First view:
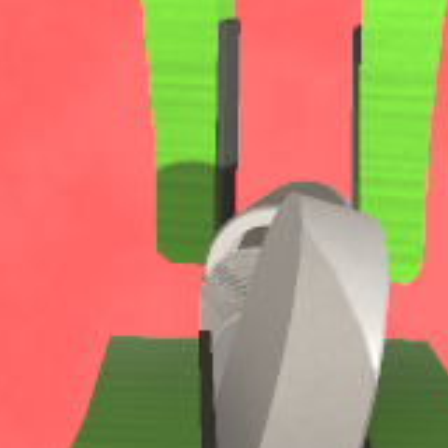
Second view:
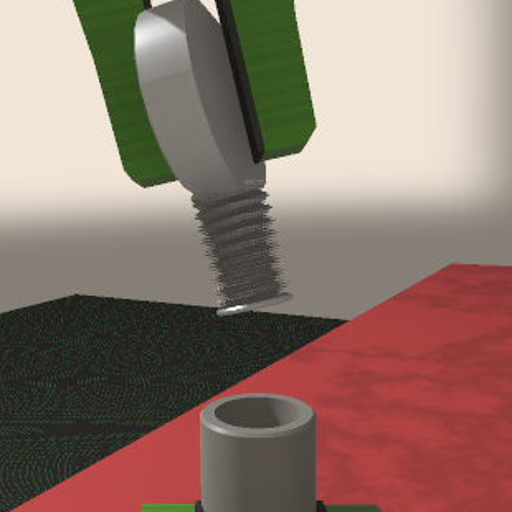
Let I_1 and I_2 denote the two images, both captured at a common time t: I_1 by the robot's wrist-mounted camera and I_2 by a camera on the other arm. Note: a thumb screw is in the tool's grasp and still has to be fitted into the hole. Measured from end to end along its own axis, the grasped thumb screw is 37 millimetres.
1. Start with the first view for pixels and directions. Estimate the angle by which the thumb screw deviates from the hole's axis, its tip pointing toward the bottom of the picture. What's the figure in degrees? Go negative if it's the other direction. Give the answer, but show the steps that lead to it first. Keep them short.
Tip at (253, 298)
20 mm back along its center line: (268, 397)
If it were straight, that would be at (214, 345)
The difference has a component of 51.2 px toward the bottom of the picture
At about 14.27 px/mm, that's 51.2 / 14.27 = 3.6 mm
Its tail end leans asin(3.6 / 20) = 10° that way, so its tip points toward the top of the picture
Answer: -10
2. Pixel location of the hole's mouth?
(271, 280)
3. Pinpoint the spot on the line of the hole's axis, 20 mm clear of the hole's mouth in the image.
(240, 317)
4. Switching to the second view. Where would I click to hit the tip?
(255, 307)
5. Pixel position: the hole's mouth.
(257, 411)
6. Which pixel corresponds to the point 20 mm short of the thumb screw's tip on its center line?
(219, 151)
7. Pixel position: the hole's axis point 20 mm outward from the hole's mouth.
(255, 254)
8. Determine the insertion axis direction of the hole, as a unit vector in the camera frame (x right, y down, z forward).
[0.02, 1.00, 0.10]
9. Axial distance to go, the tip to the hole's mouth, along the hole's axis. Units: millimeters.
13.4 mm
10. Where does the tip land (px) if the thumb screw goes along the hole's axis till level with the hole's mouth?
(256, 413)
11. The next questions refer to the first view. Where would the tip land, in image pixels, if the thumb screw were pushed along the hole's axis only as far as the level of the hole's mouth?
(272, 275)
